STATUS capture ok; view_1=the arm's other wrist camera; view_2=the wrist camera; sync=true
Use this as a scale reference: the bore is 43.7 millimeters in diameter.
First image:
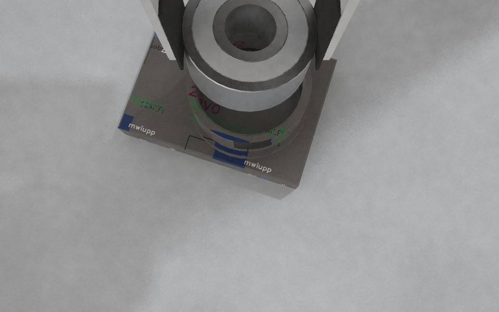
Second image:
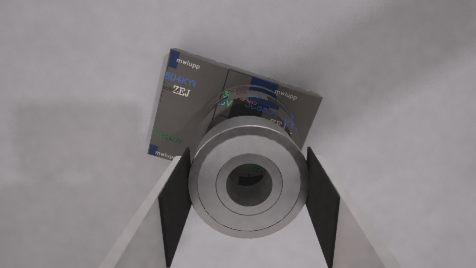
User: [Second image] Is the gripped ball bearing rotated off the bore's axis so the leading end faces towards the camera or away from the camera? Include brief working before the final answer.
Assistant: If it were straight, the gripped ball bearing would be seen about 24° from end-on
It's seen about 21° from end-on
Its back end leans 24 - 21 = 3° towards the camera, so its leading end points away from the camera
Final answer: away
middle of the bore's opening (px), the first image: (248, 80)
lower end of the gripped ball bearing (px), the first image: (247, 53)
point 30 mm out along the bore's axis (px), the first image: (248, 49)
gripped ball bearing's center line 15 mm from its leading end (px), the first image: (250, 31)
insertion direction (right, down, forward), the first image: [0.00, 0.18, 0.98]
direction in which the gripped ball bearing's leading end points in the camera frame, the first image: [-0.06, 0.24, 0.97]
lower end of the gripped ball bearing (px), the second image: (246, 167)
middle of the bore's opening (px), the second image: (247, 148)
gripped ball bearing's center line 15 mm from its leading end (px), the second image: (248, 182)
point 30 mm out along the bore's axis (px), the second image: (247, 175)
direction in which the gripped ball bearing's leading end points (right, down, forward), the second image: [-0.03, -0.27, 0.96]
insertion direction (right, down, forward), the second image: [0.02, -0.32, 0.95]
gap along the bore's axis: 24.7 mm
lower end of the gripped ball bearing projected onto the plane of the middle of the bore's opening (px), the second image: (246, 146)
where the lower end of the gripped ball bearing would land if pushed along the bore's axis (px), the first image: (247, 78)

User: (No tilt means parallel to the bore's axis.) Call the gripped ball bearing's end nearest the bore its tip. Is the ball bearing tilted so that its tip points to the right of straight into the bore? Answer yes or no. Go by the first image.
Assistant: no
